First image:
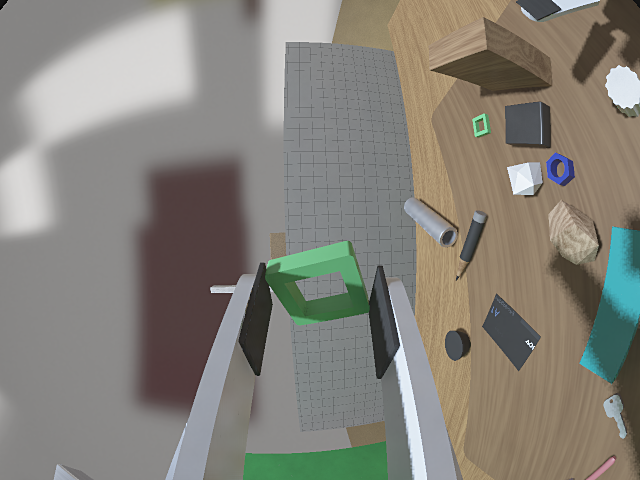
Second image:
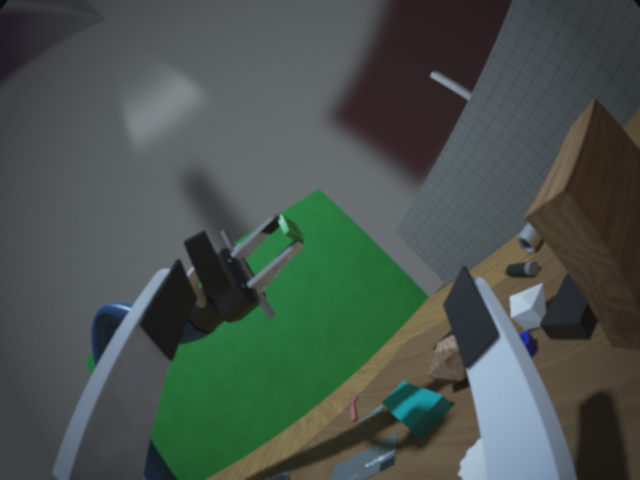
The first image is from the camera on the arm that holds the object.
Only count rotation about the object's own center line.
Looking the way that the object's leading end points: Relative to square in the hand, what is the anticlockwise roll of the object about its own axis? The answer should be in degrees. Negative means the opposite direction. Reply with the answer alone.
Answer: 20
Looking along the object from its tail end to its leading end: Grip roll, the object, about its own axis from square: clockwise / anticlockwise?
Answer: Anticlockwise
